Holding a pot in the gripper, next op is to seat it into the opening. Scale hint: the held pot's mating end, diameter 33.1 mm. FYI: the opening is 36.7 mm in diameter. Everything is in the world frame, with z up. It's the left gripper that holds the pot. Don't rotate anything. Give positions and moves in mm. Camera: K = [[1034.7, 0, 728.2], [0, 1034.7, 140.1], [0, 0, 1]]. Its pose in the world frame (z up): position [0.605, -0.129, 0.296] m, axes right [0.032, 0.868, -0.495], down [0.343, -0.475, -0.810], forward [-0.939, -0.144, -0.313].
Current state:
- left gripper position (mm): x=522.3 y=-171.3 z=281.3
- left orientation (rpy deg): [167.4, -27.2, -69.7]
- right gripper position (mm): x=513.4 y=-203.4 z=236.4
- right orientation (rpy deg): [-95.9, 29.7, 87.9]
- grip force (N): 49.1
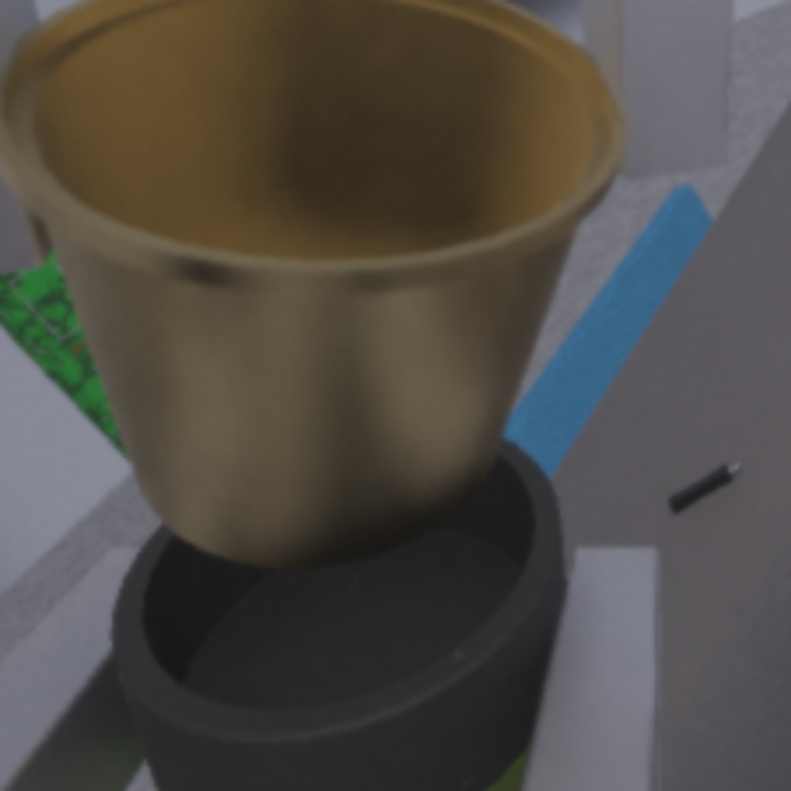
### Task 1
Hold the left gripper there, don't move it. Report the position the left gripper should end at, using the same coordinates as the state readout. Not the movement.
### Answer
x=522.3 y=-171.3 z=281.3
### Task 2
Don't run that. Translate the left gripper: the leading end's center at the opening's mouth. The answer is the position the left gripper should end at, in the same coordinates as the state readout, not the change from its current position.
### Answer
x=523.7 y=-177.7 z=268.7
